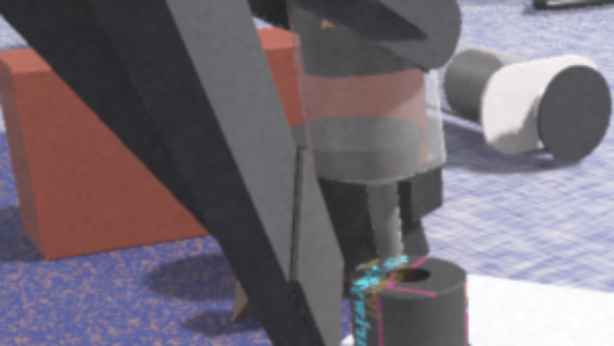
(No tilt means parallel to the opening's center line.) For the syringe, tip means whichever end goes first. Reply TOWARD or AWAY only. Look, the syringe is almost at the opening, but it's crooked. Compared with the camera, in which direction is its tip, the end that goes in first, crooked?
TOWARD
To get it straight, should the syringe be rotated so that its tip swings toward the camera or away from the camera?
Away from the camera
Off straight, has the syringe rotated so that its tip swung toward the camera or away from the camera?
Toward the camera
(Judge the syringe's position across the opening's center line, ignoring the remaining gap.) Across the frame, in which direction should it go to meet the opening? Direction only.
right
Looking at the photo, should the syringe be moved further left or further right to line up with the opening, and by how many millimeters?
Further right, 3 mm
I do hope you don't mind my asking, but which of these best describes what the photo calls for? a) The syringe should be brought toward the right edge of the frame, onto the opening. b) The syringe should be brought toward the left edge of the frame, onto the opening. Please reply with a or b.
a
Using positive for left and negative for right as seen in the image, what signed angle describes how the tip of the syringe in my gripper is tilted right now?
-4°
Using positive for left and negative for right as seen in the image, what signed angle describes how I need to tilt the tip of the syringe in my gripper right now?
4°
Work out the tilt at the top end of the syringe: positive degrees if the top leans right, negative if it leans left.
-4°
